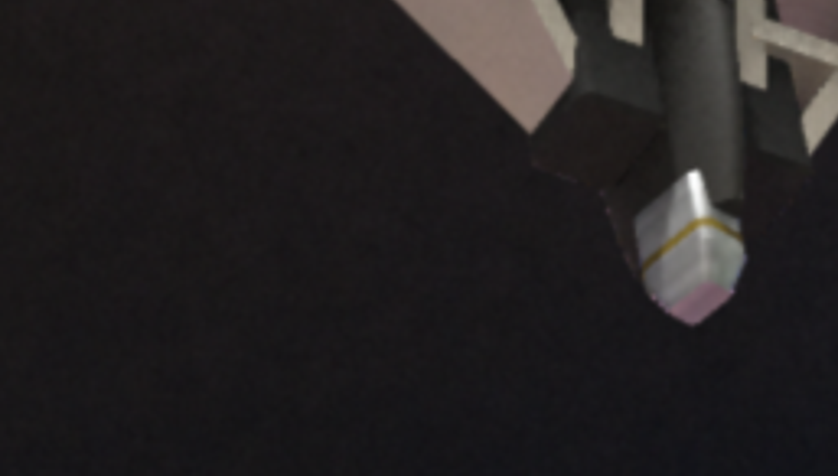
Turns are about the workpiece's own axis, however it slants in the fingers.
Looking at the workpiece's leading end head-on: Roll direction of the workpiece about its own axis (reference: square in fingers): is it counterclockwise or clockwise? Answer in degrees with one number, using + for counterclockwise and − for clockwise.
-12
